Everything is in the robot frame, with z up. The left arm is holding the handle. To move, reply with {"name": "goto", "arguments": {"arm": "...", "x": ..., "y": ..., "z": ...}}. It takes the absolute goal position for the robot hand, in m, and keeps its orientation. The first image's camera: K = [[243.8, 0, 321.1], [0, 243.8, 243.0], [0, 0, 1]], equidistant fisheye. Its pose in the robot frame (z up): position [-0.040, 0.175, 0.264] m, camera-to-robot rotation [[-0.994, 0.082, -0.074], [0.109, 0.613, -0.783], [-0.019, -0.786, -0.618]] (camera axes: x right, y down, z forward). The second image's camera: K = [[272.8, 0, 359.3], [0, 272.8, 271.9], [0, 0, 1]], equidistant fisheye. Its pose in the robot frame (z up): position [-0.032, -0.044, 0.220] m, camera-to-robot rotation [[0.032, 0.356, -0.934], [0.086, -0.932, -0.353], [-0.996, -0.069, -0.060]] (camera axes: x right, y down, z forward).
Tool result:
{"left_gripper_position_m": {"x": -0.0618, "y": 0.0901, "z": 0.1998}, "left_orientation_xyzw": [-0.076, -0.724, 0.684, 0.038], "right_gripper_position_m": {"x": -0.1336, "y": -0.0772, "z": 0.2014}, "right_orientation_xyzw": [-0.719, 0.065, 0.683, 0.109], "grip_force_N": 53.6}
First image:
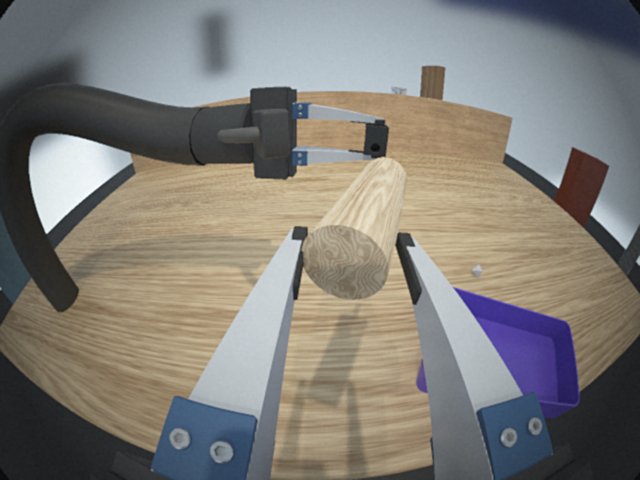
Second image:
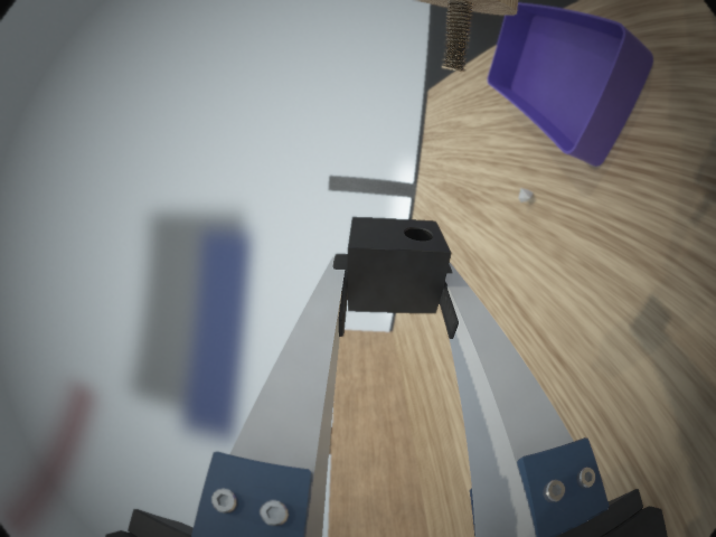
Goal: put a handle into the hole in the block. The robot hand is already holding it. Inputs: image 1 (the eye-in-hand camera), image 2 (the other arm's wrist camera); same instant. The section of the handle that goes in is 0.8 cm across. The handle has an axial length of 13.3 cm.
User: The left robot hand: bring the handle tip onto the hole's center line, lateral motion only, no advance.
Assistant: {"name": "goto", "arguments": {"arm": "left", "x": -0.0539, "y": 0.0875, "z": 0.2079}}
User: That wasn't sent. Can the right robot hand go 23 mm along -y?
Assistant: {"name": "goto", "arguments": {"arm": "right", "x": -0.1336, "y": -0.1002, "z": 0.2014}}
